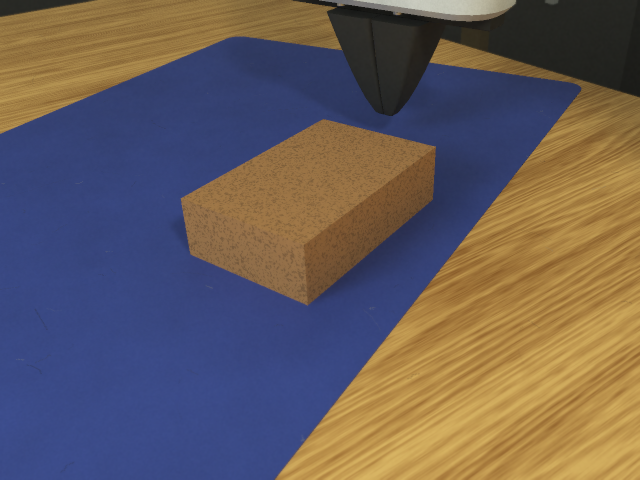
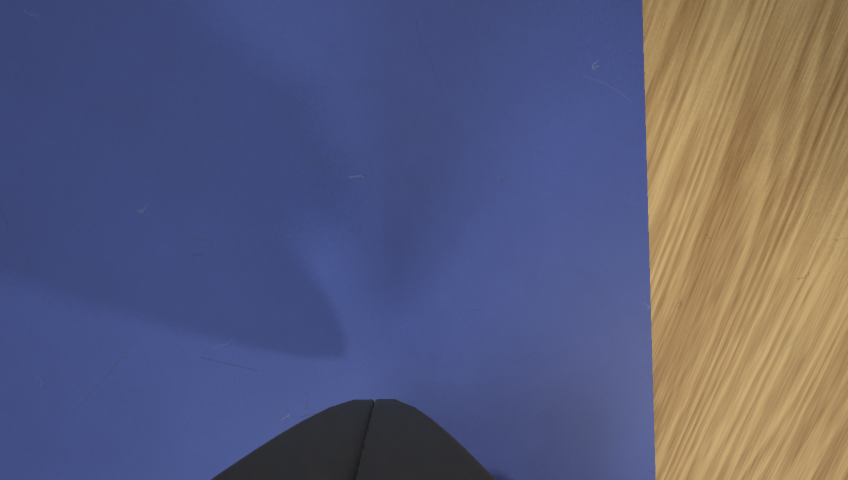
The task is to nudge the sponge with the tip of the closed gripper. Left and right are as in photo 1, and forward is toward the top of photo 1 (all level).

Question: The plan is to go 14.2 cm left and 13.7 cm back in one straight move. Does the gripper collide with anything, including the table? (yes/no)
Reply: yes
